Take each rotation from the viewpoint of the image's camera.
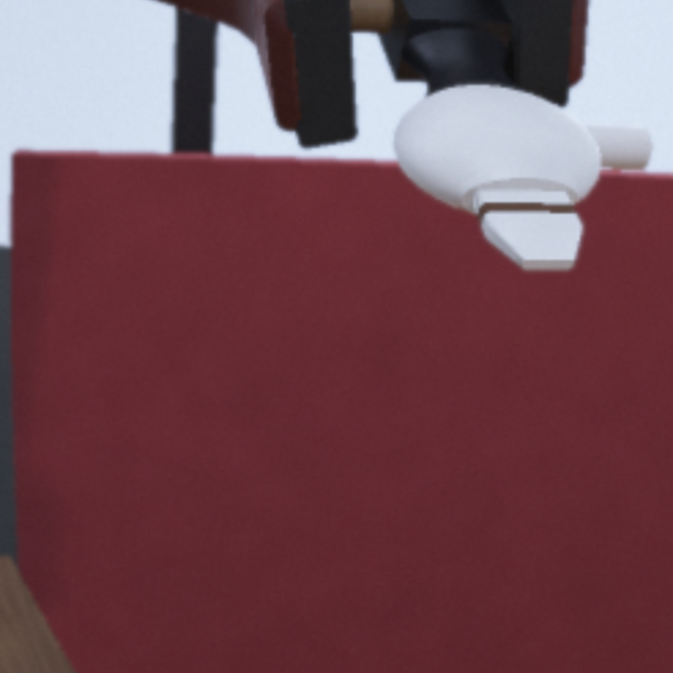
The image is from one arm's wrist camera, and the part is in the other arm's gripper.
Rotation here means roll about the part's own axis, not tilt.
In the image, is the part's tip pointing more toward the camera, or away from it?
Toward

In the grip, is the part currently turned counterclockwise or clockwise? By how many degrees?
Clockwise, 13.0°
